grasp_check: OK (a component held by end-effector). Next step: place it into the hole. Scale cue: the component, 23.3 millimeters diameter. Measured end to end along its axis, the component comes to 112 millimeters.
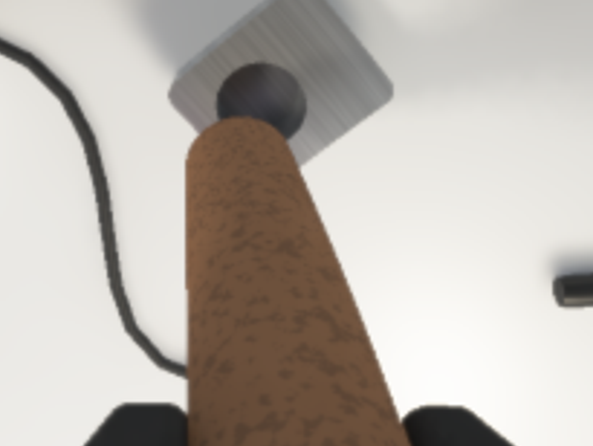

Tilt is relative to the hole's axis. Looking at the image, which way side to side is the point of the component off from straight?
Left
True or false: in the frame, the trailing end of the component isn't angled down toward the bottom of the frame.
False
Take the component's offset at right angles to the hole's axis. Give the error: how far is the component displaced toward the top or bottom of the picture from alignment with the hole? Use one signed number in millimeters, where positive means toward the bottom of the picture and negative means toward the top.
+6 mm
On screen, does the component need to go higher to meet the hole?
Yes
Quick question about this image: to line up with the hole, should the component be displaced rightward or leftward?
It should be displaced rightward.
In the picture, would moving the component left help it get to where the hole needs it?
No
